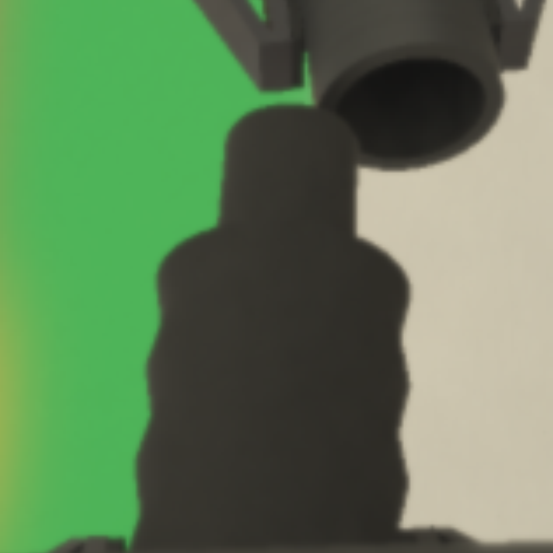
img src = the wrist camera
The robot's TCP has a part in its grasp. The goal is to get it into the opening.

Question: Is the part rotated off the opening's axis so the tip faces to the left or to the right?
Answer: Right
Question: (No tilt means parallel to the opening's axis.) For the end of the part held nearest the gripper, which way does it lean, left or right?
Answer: left
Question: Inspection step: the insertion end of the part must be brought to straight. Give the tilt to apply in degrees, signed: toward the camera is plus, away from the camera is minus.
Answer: -3°
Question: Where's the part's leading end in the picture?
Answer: [291, 142]
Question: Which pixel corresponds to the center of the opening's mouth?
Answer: [410, 110]
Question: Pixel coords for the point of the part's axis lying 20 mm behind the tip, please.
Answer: [278, 349]
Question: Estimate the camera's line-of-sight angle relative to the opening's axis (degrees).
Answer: 49°
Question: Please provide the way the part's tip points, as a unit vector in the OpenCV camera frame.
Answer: [0.11, -0.83, 0.54]
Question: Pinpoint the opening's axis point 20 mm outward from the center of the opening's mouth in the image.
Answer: [448, 301]
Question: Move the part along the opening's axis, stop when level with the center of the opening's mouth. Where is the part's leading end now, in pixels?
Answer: [288, 121]
